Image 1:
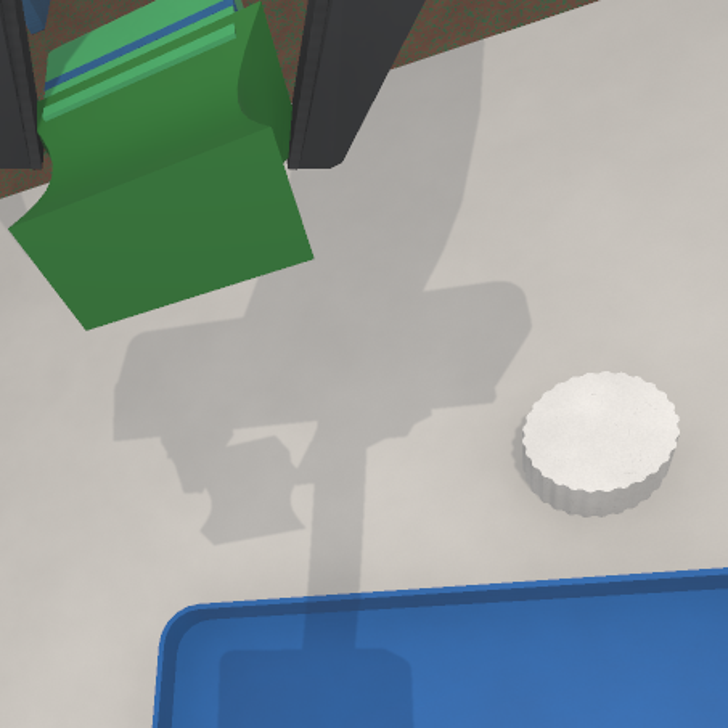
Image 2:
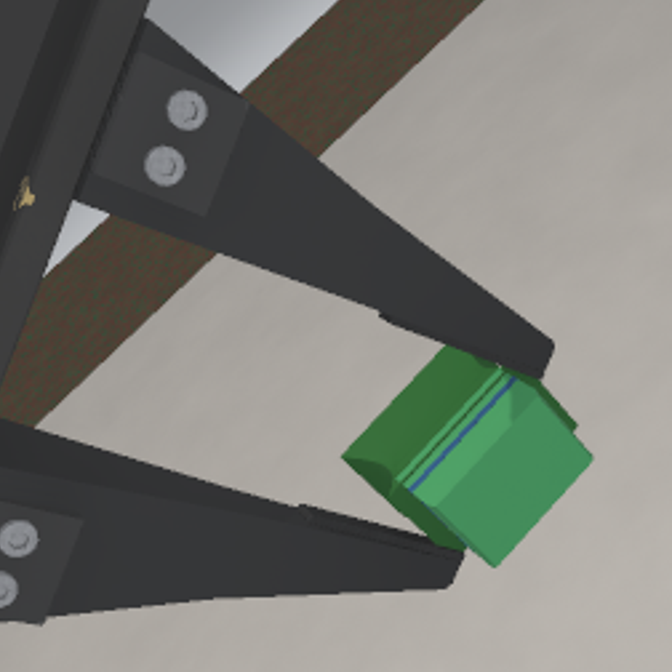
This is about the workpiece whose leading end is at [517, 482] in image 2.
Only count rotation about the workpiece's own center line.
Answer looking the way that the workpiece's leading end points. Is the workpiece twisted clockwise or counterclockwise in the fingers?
counterclockwise

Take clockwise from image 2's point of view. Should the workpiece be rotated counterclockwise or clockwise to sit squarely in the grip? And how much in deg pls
23 degrees counterclockwise

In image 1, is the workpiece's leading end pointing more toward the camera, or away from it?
away
